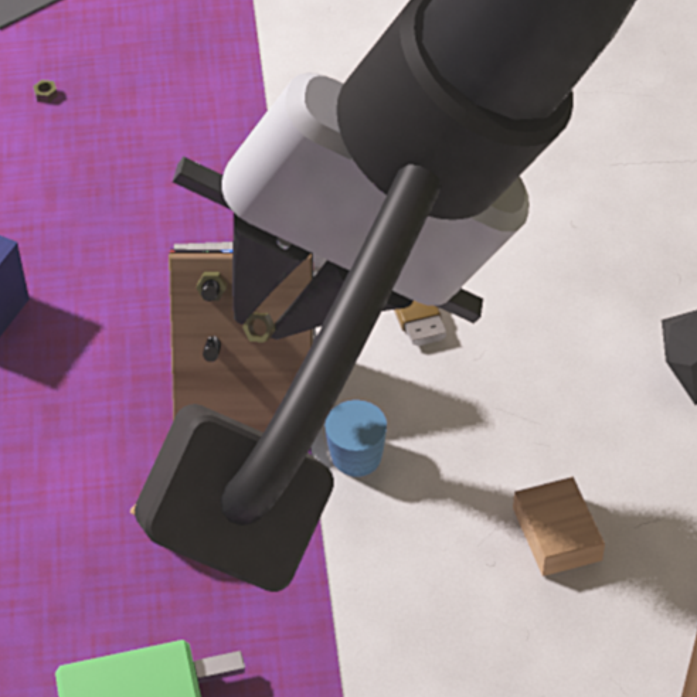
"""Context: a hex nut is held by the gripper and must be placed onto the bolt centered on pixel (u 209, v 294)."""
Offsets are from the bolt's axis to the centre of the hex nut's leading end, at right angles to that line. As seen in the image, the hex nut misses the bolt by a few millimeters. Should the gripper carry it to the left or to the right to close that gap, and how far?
To the left, 21 mm
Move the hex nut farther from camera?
No
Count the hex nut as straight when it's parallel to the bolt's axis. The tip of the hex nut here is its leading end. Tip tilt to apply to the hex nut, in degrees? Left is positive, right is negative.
+18°
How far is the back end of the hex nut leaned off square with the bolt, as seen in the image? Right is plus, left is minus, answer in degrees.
-18°
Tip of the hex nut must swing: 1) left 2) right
1
